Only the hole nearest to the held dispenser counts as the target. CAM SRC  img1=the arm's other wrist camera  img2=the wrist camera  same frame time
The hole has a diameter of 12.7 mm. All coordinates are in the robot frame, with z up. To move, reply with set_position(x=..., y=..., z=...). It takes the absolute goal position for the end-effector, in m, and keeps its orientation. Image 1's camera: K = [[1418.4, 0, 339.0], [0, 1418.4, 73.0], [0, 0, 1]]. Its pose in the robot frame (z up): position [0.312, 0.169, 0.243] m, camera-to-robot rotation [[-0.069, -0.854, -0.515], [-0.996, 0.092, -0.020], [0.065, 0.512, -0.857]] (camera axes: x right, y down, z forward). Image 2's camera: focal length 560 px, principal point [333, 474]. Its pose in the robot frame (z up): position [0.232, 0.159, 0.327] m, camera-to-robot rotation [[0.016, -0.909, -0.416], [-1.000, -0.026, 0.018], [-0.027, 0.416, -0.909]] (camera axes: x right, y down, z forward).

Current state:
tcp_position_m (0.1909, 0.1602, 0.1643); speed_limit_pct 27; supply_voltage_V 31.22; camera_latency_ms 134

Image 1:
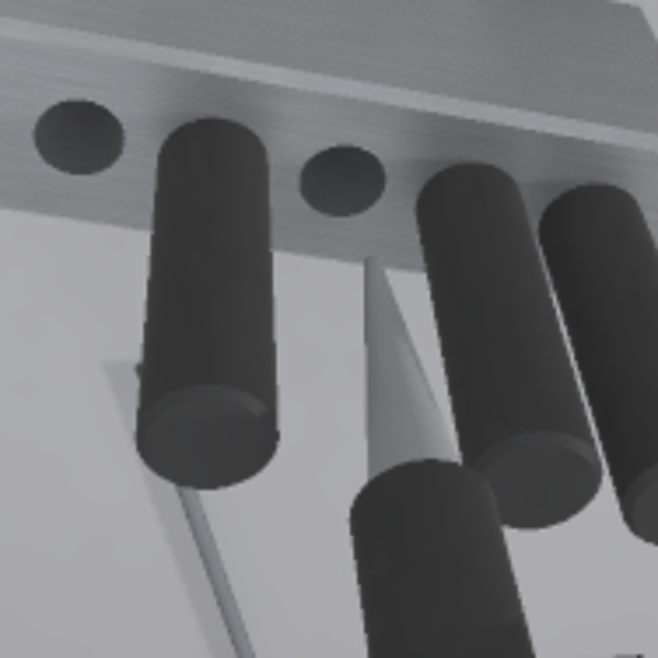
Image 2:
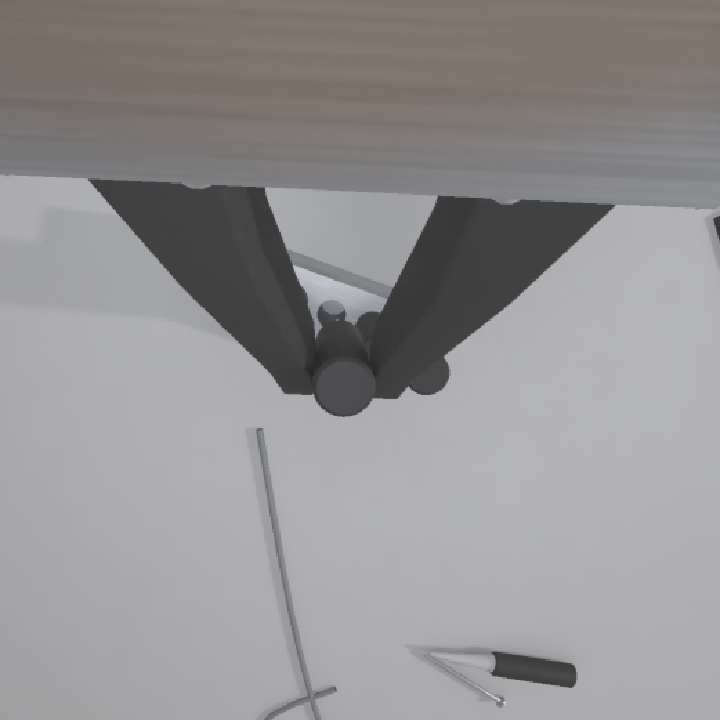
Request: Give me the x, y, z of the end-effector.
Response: (0.1909, 0.1602, 0.1643)
